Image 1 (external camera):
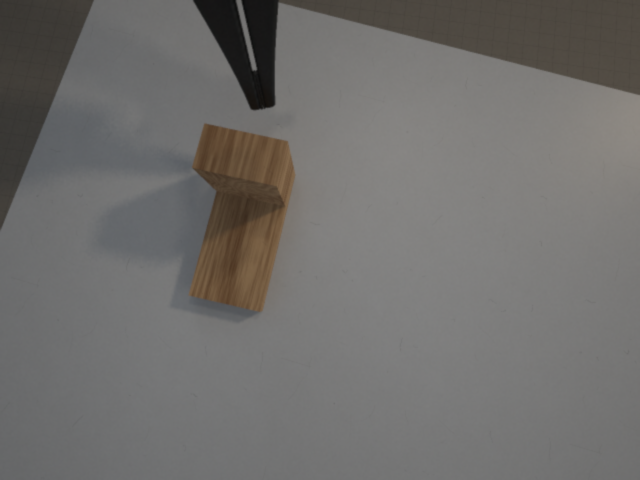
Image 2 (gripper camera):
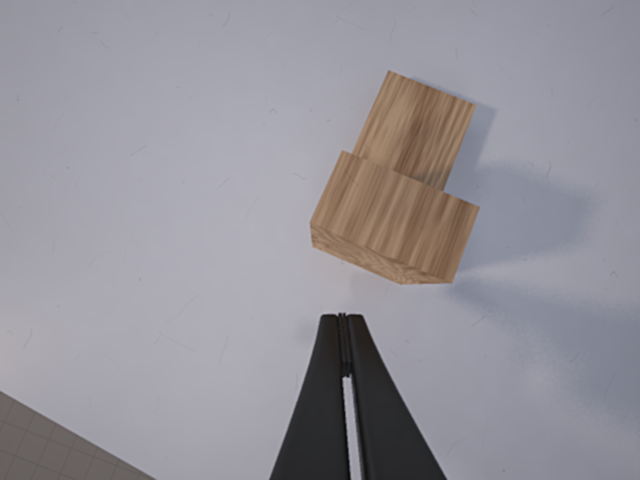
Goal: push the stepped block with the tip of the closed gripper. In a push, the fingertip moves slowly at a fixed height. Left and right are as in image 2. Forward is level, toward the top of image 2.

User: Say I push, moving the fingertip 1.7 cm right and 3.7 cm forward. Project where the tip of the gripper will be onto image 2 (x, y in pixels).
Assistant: (381, 226)

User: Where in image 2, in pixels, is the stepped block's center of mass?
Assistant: (387, 200)

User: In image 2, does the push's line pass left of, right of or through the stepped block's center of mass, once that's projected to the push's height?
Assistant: Through it

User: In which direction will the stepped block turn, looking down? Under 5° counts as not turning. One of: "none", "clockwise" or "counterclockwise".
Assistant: none

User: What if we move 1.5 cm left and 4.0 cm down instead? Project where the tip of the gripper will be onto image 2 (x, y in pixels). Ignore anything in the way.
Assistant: (306, 312)

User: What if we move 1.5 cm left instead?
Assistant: (302, 320)
